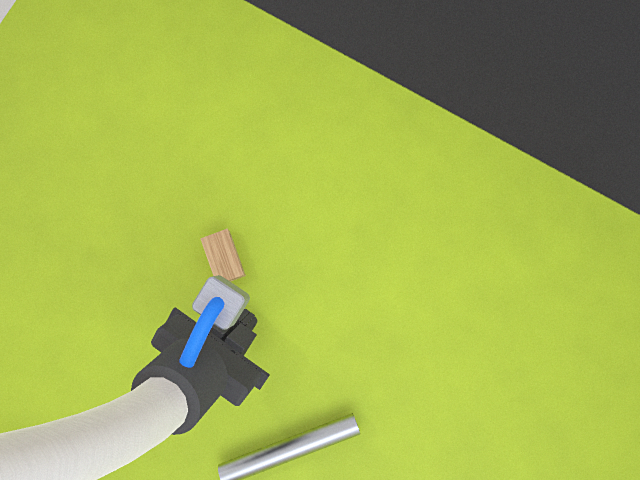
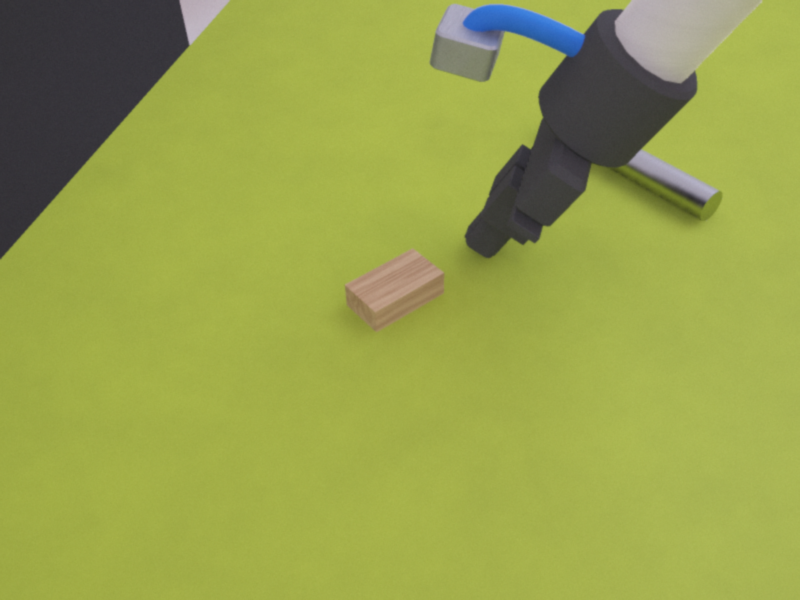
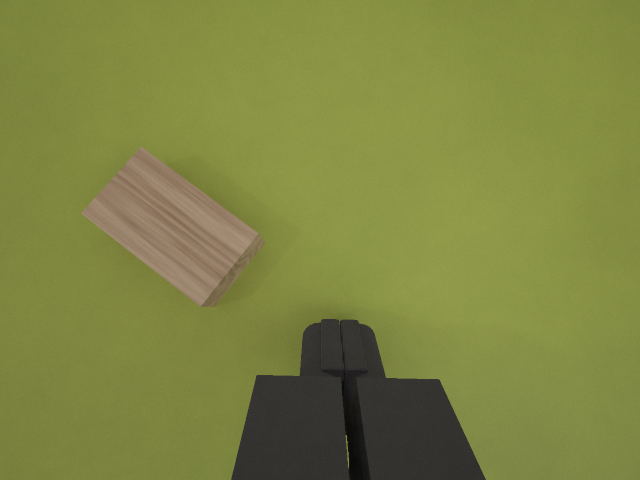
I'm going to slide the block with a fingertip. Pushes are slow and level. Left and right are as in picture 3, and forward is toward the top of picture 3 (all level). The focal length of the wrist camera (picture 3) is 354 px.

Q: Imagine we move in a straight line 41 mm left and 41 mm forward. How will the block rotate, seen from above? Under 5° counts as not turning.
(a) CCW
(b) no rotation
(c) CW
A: a
